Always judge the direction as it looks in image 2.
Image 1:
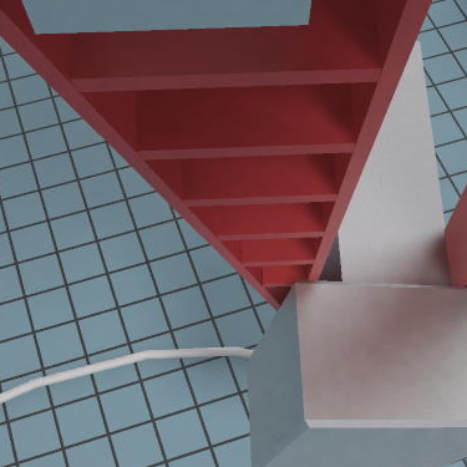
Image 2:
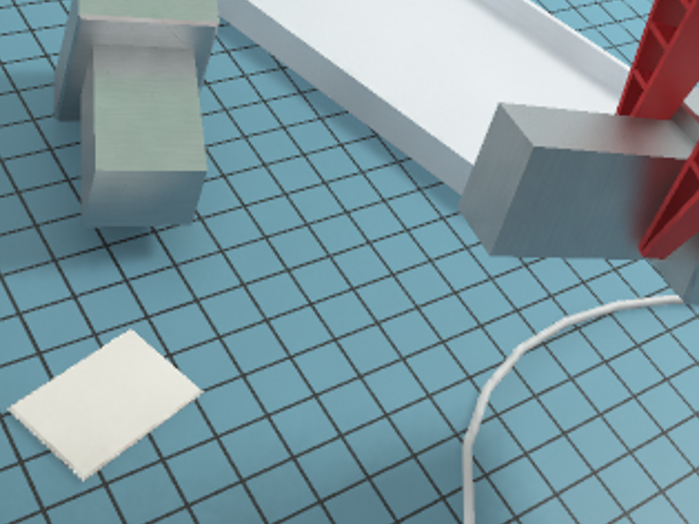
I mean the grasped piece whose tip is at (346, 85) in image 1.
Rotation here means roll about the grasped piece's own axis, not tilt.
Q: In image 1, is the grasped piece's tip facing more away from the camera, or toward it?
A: Away

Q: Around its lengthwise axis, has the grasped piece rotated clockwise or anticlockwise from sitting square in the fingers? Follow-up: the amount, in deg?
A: Anticlockwise, 11°
